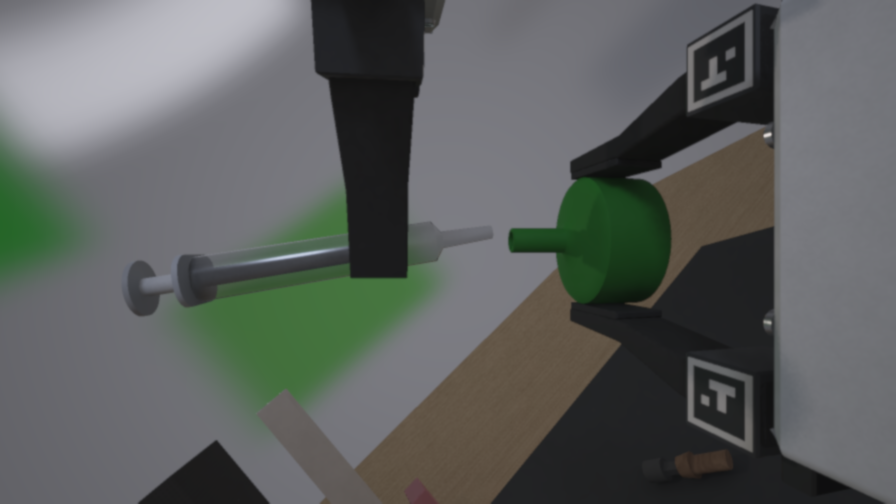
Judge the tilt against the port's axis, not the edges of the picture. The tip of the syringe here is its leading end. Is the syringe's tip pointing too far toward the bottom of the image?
No
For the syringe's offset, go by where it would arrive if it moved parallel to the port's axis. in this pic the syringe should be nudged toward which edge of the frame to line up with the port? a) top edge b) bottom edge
b
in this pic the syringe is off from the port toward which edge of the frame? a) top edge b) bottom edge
a
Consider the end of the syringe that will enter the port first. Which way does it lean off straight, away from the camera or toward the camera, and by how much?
Away from the camera, 6.7°
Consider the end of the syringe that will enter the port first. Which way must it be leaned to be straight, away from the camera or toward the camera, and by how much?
Toward the camera, 6.7°
